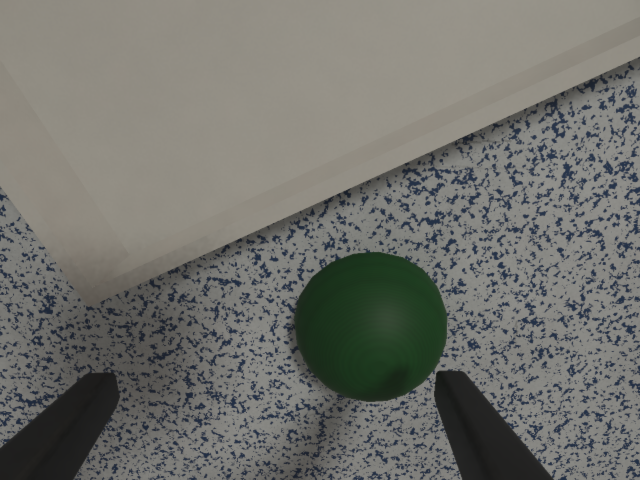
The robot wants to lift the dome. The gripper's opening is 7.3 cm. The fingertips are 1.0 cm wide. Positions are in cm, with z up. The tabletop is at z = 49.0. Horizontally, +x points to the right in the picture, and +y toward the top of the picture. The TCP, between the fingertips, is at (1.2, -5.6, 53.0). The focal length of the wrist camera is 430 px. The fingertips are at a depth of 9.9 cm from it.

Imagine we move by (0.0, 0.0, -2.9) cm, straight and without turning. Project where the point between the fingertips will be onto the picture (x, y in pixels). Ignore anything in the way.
(285, 320)

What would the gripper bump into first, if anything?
The dome

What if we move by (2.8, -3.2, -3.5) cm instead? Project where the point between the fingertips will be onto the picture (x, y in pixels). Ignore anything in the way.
(373, 395)

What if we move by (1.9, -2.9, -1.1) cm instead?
(353, 447)

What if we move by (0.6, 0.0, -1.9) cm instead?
(303, 340)

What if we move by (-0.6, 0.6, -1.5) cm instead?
(256, 329)
